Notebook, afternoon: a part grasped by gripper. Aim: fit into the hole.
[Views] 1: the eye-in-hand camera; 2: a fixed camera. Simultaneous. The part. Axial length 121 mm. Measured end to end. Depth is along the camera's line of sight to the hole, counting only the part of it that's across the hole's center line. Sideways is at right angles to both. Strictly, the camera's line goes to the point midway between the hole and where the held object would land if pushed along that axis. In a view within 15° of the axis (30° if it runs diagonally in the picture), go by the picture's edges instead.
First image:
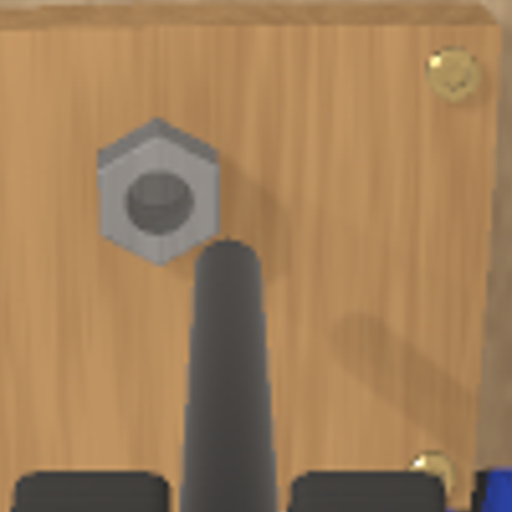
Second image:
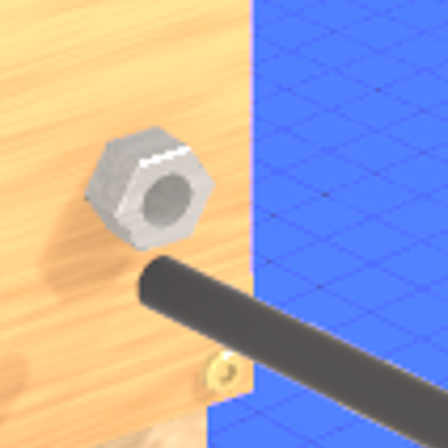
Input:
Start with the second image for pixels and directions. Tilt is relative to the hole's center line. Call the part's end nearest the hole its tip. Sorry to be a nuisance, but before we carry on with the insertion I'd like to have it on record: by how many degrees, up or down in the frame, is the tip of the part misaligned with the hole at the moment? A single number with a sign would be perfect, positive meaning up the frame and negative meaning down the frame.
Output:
-7°

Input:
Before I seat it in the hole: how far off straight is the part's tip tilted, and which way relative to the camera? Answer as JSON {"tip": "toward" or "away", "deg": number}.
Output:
{"tip": "toward", "deg": 2}

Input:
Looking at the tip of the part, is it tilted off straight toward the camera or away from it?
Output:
Toward

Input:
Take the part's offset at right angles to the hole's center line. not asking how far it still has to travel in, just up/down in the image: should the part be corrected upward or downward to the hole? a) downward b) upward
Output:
b
